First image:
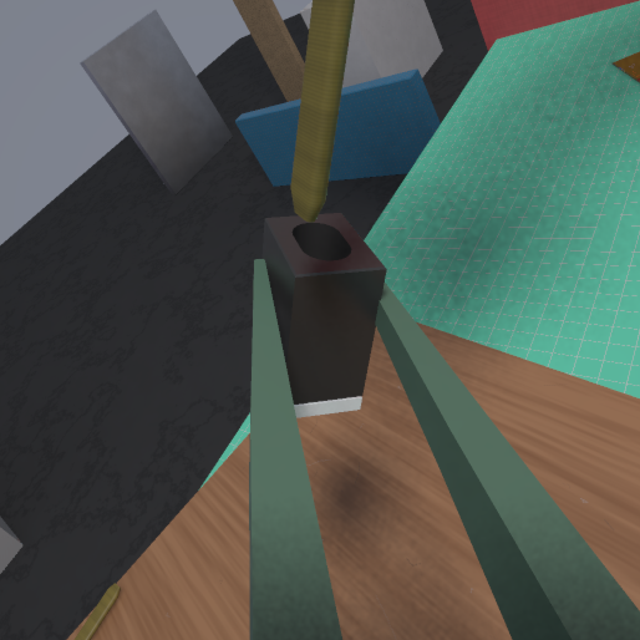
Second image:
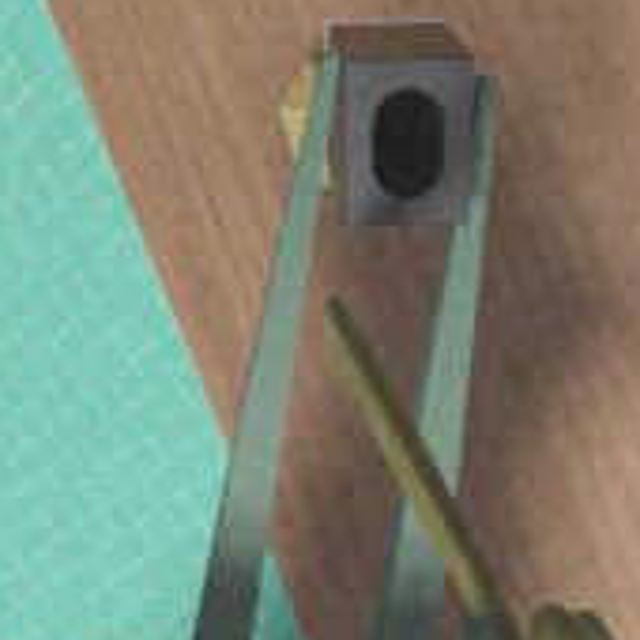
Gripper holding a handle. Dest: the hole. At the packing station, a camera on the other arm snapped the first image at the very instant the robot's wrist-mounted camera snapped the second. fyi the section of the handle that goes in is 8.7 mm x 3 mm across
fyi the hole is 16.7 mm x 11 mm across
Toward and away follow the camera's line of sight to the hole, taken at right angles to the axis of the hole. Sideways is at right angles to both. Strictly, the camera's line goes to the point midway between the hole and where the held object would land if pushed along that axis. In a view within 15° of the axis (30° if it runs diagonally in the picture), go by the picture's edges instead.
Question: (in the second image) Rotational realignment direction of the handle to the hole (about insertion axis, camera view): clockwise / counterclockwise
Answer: clockwise
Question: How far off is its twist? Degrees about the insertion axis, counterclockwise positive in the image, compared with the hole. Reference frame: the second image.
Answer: +9
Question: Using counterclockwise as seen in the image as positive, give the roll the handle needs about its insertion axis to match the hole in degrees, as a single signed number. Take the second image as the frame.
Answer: -9
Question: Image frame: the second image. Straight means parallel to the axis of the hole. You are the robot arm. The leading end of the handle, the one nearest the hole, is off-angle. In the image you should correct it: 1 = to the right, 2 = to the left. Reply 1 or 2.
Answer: 1
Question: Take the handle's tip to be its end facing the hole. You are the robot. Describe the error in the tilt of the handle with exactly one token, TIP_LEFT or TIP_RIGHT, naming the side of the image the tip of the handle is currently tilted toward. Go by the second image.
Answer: TIP_LEFT
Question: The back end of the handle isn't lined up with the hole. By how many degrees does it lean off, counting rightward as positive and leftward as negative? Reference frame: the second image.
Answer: +5°
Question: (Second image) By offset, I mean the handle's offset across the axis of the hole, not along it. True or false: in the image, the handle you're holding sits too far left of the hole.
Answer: True
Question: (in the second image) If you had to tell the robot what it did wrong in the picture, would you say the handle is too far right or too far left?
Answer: I'd say it's too far left.
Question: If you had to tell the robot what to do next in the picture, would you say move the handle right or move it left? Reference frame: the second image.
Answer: I'd say move it right.
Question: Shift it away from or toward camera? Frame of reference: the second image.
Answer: Toward
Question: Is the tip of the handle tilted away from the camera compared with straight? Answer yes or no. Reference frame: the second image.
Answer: yes
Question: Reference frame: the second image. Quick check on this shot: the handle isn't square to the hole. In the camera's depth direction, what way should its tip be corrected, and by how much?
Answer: Toward the camera, 3°
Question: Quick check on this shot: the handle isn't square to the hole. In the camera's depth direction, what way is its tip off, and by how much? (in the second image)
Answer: Away from the camera, 3°
